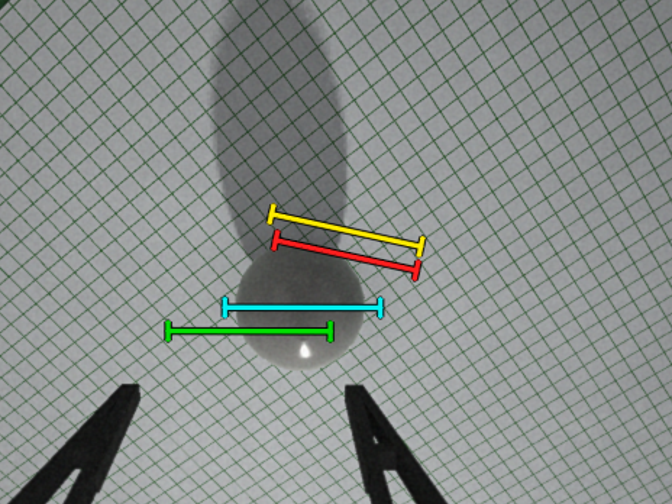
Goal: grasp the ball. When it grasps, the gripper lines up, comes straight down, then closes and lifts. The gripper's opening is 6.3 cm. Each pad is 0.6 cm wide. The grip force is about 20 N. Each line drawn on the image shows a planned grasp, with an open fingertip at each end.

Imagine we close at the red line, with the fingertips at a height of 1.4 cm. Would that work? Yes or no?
No
